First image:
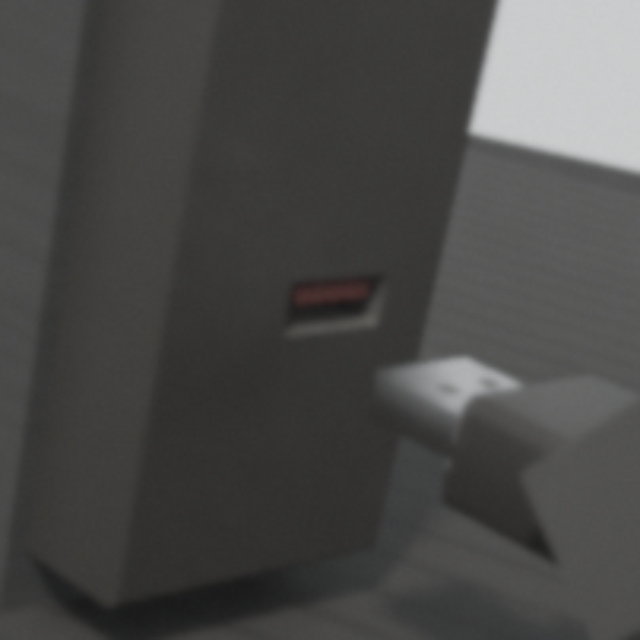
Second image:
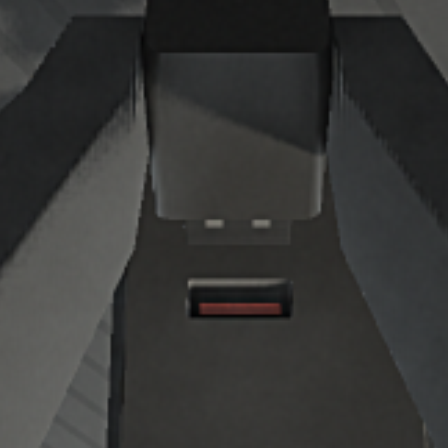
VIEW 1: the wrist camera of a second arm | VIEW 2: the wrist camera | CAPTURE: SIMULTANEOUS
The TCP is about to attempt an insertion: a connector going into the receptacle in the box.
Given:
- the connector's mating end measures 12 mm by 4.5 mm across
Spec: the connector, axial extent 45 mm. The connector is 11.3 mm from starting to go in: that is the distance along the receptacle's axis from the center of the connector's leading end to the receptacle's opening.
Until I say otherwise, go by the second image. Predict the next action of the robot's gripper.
Move the connector 3.8 mm to the near side. Then push it straight in.
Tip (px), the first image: (416, 386)
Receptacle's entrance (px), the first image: (336, 304)
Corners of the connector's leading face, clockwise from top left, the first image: (375, 369), (466, 356), (455, 402), (365, 417)
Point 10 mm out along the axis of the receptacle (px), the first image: (413, 342)
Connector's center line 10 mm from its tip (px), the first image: (499, 428)
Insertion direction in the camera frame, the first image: [-0.65, -0.43, 0.63]
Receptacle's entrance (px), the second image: (240, 298)
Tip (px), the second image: (237, 228)
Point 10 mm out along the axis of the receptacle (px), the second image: (240, 263)
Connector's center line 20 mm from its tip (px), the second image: (237, 143)
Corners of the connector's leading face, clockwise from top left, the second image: (186, 210), (289, 210), (289, 245), (185, 245)
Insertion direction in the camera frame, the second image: [0.00, 0.56, 0.83]
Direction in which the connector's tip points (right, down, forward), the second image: [0.00, 0.56, 0.83]
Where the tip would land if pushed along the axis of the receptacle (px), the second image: (237, 269)
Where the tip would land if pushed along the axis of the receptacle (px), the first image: (330, 342)
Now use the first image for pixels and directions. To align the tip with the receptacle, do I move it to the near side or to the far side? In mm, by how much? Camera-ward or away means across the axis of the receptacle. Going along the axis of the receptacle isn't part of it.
1.7 mm to the near side
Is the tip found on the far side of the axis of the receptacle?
Yes
